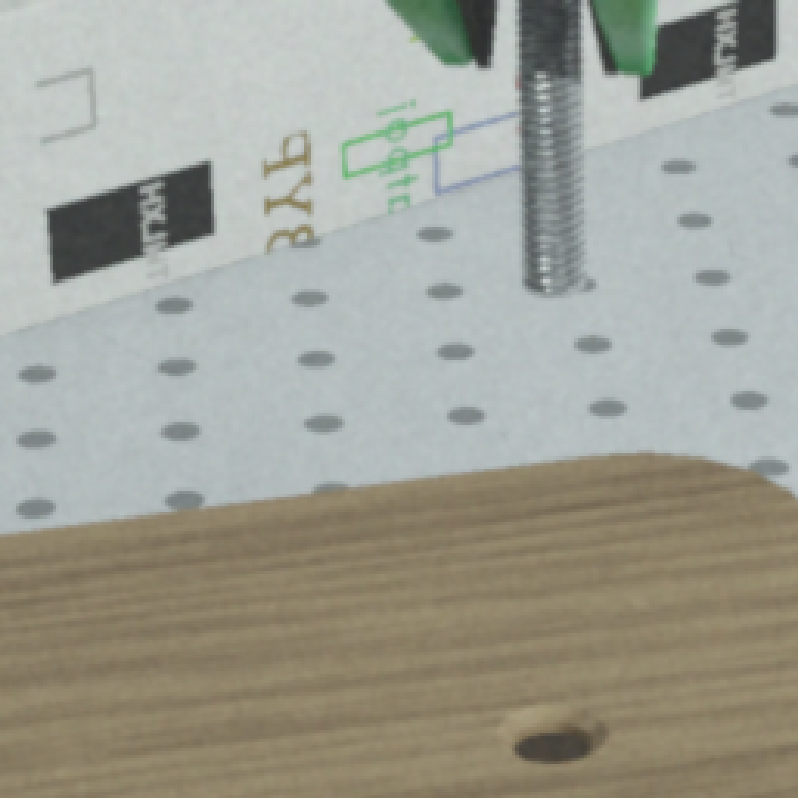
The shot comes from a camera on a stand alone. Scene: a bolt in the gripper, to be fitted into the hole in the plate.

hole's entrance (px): x=552, y=733
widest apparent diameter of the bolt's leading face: 63 px
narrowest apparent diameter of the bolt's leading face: 28 px
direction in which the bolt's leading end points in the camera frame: [0.01, 0.85, 0.53]
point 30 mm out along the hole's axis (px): x=548, y=396
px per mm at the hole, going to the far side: 6.7
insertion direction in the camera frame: [0.01, 0.85, 0.53]
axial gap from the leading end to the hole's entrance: 38 mm
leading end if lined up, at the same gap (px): x=547, y=304
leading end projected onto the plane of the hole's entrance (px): x=558, y=712
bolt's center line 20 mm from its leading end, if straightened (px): x=550, y=35

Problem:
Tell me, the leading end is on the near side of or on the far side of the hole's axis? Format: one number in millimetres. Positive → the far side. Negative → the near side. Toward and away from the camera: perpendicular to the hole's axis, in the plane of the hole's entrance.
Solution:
+3

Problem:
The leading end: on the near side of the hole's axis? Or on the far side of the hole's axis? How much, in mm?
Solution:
far side, 3 mm

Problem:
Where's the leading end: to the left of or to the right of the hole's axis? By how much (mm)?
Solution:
0 mm
